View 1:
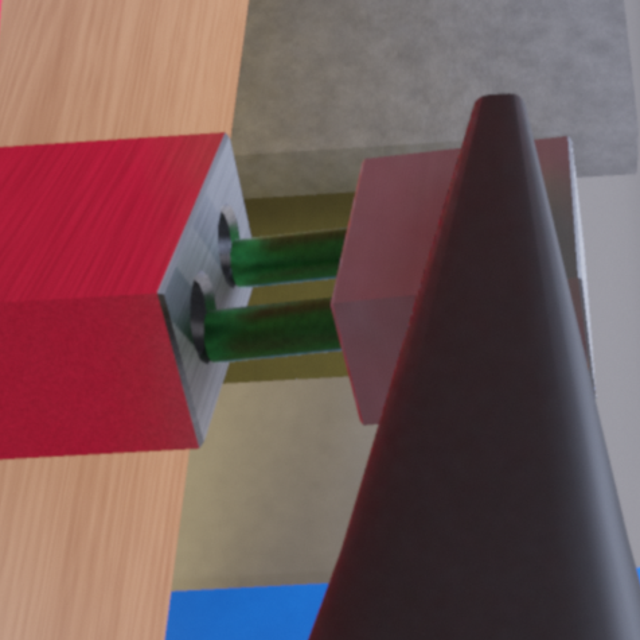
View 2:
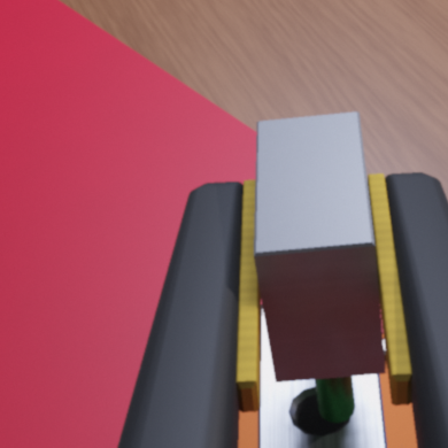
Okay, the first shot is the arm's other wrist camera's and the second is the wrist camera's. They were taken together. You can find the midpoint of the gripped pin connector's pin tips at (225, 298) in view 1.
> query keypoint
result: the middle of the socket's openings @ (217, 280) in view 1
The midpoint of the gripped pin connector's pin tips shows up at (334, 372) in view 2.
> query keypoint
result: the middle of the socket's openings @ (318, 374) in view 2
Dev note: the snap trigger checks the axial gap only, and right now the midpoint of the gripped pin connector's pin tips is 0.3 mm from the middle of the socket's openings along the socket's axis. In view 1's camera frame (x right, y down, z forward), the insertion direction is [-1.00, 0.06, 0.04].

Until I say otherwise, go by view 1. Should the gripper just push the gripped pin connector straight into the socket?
No. Tilt the gripped pin connector's tail end 3 degrees toward the bottom of the picture and 2 degrees further from the camera, pivoting on its tip. Shift the gripped pin connector 1.8 mm toward the top of the picture and 1.2 mm nearer to the camera. Then push it straight in.
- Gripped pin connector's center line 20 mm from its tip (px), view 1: (437, 276)
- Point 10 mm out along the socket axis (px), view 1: (324, 273)
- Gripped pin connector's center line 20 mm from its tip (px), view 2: (321, 262)
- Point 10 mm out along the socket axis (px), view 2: (316, 321)
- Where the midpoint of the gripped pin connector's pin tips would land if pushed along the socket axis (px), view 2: (334, 373)
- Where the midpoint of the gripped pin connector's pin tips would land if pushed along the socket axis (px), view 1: (222, 299)
